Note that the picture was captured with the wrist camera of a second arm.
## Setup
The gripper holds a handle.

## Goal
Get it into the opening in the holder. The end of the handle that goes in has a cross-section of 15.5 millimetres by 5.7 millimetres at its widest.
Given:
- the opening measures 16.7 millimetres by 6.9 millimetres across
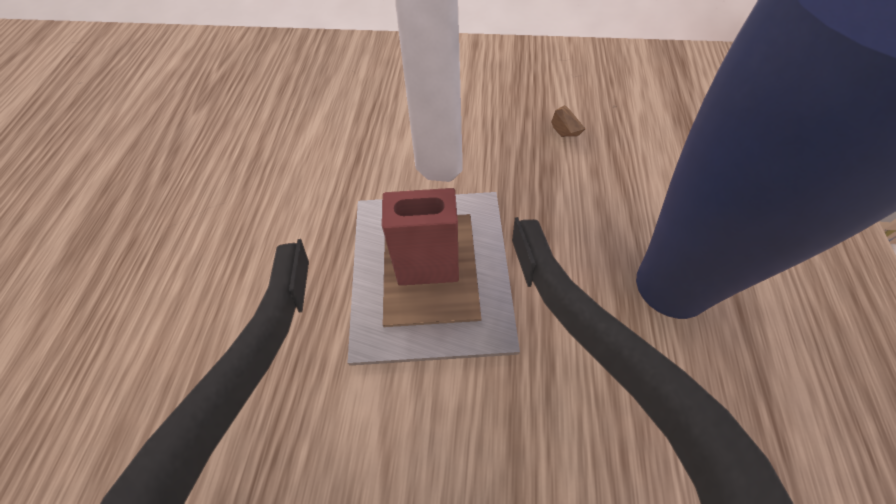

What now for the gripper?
Swing the handle's rear end 11° toward the camera, pivoting on its leading end. Twist it 15° counterclockwise, as seen from its rear end. Move the handle 8 mm left and 8 mm toward the camera. Then guide it straight in.
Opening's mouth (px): (419, 206)
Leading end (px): (439, 177)
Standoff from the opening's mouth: 4 mm
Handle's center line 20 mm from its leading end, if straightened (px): (436, 132)
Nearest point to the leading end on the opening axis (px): (418, 199)
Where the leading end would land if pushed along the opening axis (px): (440, 185)
